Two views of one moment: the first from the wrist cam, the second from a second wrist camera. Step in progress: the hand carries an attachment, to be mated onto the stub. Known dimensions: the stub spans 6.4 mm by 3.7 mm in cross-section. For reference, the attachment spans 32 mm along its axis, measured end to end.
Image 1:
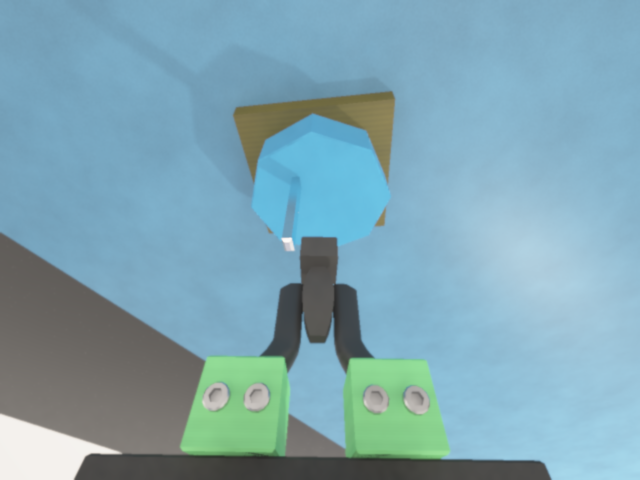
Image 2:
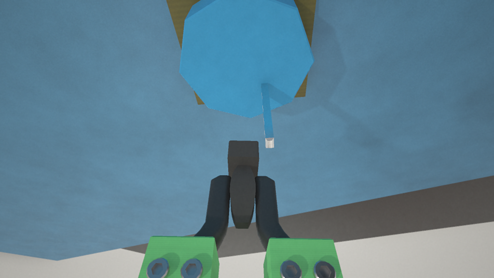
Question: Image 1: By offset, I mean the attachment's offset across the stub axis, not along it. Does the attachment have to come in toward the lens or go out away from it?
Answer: out
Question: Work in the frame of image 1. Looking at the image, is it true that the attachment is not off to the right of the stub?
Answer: No
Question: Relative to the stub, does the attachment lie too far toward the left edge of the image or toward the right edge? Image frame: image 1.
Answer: It lies too far toward the right edge.
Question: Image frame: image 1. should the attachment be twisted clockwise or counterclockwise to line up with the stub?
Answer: counterclockwise
